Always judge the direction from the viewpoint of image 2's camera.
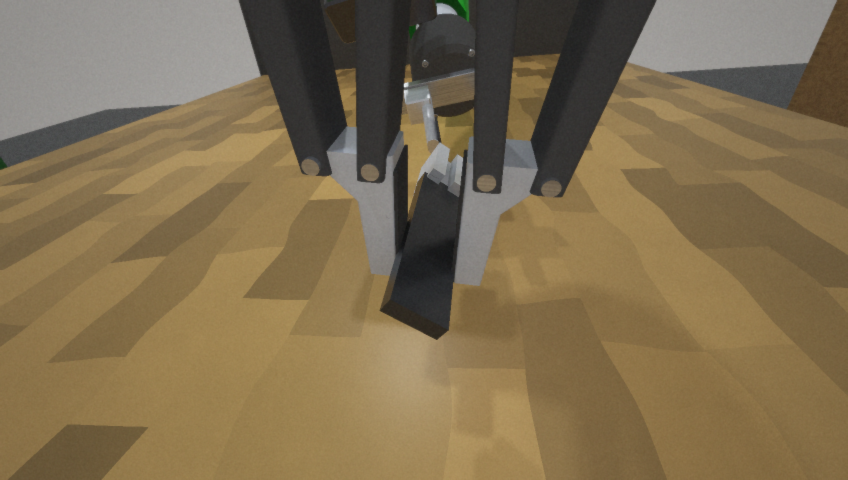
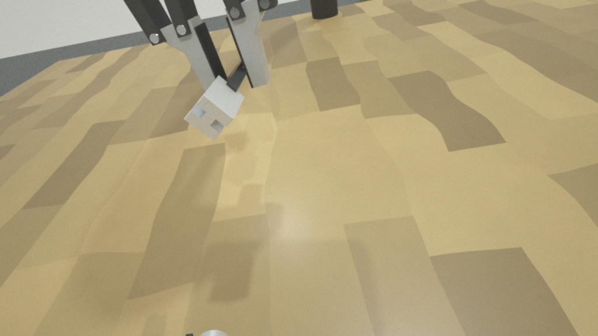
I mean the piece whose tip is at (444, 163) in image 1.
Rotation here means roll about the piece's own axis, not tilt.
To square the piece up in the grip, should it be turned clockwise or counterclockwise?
clockwise
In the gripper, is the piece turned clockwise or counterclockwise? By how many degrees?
counterclockwise, 31 degrees
